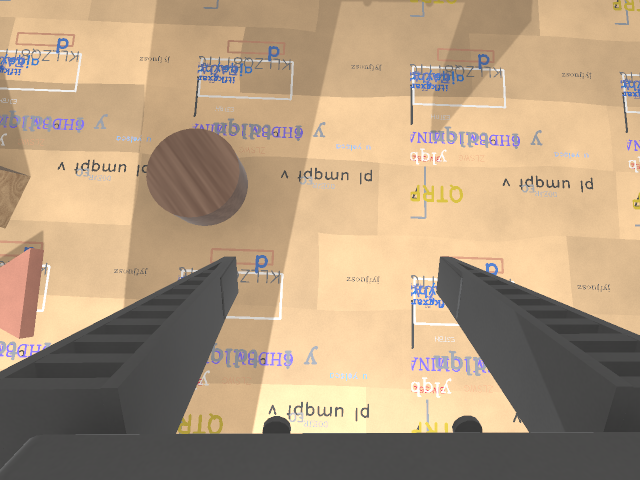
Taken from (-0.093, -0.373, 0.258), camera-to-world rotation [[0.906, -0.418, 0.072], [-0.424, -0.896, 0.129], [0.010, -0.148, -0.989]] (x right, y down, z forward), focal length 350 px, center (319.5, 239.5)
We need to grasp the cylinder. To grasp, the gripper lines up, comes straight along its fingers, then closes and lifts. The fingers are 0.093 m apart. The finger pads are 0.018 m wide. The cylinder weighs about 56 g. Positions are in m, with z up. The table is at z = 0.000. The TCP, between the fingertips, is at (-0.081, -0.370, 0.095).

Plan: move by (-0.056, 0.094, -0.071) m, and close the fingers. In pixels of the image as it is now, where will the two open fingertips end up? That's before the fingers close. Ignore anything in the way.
(130, 190) and (266, 190)

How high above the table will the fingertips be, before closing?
0.024 m

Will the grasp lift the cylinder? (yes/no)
yes

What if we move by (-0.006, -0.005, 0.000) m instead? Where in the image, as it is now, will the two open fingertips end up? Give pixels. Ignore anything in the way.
(229, 289) and (431, 289)

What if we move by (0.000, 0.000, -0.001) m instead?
(237, 274) and (436, 274)

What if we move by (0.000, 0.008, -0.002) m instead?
(231, 259) and (428, 259)

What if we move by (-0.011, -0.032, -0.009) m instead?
(247, 346) and (443, 346)

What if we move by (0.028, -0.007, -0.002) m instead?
(298, 264) and (495, 264)

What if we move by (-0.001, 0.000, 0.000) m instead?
(234, 276) and (435, 276)

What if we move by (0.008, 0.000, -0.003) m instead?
(254, 268) and (449, 268)

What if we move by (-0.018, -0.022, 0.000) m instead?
(219, 336) and (425, 336)
